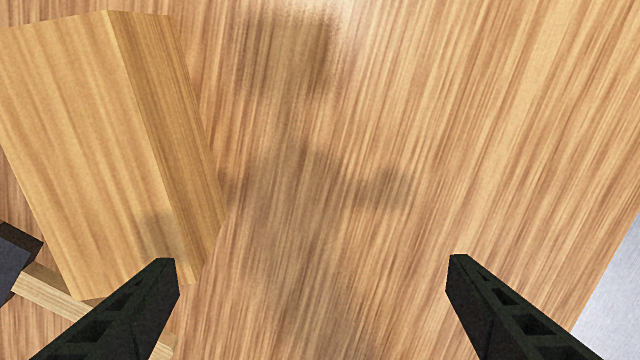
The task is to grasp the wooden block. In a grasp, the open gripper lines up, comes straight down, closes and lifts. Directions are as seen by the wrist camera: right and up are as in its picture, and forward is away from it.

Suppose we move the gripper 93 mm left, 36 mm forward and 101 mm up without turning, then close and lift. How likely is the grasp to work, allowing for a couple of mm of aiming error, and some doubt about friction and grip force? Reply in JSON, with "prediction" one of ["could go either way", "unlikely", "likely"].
{"prediction": "unlikely"}

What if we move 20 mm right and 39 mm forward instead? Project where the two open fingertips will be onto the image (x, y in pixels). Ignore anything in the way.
[258, 254] and [464, 252]

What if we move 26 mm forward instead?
[202, 260] and [425, 257]

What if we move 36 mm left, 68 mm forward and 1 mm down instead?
[153, 245] and [328, 243]

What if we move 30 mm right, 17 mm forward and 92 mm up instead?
[277, 8] and [513, 8]
